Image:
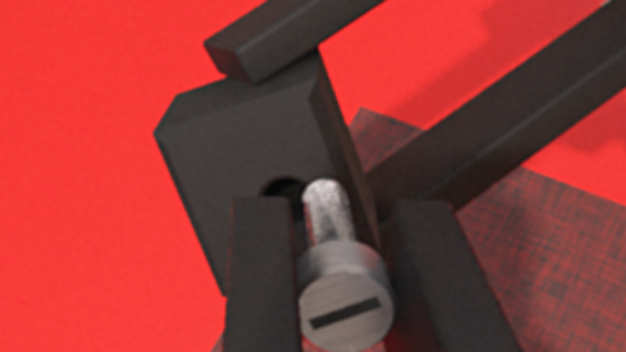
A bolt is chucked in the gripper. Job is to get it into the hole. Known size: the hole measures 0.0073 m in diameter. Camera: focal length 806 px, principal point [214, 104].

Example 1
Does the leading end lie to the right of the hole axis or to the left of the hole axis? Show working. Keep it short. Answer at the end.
Leading end at [325, 197], hole at [287, 203]
Gap along the axis ≈ 2.3 mm
Pushed straight in, it lands at [325, 191]
Its miss has a component of 37.1 px to the right
Scale that way ≈ 7.12 px/mm
Offset = 37.1 / 7.12 = 5.2 mm
So: right
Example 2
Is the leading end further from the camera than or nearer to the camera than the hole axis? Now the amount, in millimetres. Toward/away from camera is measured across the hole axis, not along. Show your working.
Leading end at [325, 197], hole at [287, 203]
Gap along the axis ≈ 2.3 mm
Pushed straight in, it lands at [325, 191]
Its miss has a component of 15.3 px nearer to the camera
Scale that way ≈ 6.46 px/mm
Offset = 15.3 / 6.46 = 2.4 mm
So: nearer, 2.4 mm
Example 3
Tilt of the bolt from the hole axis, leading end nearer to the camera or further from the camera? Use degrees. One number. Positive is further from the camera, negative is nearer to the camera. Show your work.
Leading end at [325, 197]
20 mm back along its center line: [338, 276]
If it were straight, that would be at [323, 270]
The difference has a component of 5.1 px further from the camera
At about 7.72 px/mm, that's 5.1 / 7.72 = 0.7 mm
Its tail end leans asin(0.7 / 20) = 2° that way, so its leading end points nearer to the camera
So: -2
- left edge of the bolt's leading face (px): [303, 197]
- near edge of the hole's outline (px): [288, 179]
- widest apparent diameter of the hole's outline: 51 px
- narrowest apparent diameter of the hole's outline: 46 px
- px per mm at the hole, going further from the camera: 6.4
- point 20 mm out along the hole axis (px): [278, 274]
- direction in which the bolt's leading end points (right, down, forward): [0.05, -0.34, 0.94]
